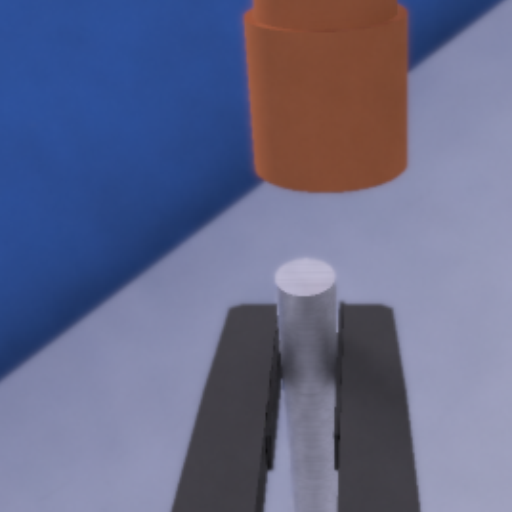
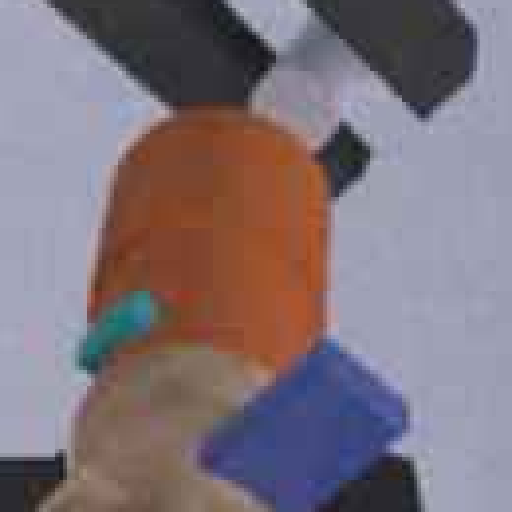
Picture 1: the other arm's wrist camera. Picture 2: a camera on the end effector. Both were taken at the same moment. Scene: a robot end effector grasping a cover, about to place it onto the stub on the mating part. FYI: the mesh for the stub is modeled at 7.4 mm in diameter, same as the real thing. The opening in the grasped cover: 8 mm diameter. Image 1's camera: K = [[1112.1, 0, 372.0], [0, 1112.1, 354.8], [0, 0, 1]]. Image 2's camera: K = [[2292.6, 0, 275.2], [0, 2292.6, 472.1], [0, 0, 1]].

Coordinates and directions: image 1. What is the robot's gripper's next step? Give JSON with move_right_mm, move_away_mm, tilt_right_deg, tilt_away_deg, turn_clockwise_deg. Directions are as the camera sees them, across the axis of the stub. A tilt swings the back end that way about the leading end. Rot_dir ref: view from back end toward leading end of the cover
{"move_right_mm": -3.6, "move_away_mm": -0.1, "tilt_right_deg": 0, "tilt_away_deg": -13, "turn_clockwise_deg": 0}
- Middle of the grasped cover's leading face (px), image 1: (331, 166)
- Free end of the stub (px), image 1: (305, 276)
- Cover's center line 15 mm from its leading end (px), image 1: (326, 31)
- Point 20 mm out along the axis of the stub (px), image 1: (297, 133)
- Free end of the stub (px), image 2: (292, 112)
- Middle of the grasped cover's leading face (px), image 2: (220, 206)
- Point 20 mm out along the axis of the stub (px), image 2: (235, 194)
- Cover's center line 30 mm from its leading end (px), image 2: (193, 423)
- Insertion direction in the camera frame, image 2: [0.22, -0.44, 0.87]
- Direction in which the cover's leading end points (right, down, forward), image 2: [0.04, -0.58, 0.81]
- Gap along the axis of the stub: 15.6 mm
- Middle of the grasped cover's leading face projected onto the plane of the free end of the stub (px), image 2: (265, 143)
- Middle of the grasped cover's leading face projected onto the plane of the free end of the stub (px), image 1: (334, 275)

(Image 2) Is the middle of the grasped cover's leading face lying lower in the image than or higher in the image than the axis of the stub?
Lower

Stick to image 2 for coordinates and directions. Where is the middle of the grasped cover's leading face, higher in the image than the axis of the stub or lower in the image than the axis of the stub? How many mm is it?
Lower, 2.8 mm

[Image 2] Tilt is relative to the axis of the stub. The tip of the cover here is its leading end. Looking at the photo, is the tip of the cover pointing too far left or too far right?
It's pointing too far left.

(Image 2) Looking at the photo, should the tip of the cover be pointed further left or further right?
It should be pointed further right.
